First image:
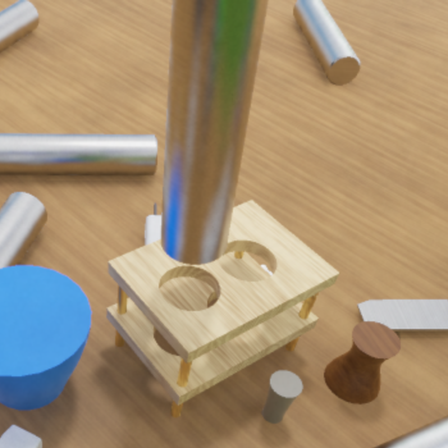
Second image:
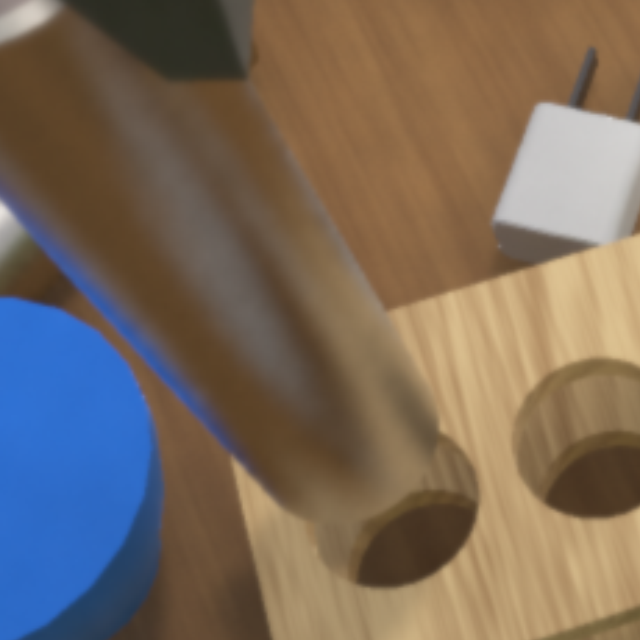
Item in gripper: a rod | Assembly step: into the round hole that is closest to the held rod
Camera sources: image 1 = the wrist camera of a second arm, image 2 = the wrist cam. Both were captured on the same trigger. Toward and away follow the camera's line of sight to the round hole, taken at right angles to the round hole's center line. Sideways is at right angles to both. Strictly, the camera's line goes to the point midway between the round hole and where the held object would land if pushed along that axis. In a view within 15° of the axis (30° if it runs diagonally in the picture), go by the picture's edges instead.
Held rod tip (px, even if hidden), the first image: (193, 243)
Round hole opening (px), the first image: (189, 287)
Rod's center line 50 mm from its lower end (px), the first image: (204, 140)
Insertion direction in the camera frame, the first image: [-0.04, 0.65, 0.76]
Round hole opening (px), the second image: (391, 503)
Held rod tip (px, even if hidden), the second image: (347, 437)
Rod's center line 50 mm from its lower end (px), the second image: (240, 291)
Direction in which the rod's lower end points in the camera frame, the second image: [0.06, 0.45, 0.89]
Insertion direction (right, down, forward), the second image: [0.00, 0.45, 0.89]
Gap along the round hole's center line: 26.4 mm
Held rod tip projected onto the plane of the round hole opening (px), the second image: (382, 496)
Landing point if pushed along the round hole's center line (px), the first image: (185, 286)

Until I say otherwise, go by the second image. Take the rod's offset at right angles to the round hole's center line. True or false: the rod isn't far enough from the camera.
False

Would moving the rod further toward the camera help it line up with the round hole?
Yes

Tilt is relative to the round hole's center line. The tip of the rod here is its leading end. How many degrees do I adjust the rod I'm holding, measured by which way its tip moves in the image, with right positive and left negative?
-3°

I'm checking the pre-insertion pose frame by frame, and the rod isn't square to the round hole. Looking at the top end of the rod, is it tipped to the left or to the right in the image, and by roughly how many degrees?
To the left, about 3°

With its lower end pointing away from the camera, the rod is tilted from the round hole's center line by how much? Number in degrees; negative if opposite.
-2

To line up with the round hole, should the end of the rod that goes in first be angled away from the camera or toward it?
away

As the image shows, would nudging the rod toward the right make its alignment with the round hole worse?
No

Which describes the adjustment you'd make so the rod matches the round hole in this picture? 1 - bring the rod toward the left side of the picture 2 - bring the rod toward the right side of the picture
2

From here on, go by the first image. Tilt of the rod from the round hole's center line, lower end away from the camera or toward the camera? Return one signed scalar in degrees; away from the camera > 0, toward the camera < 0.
1

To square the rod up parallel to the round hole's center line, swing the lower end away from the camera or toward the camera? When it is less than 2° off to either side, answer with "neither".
neither
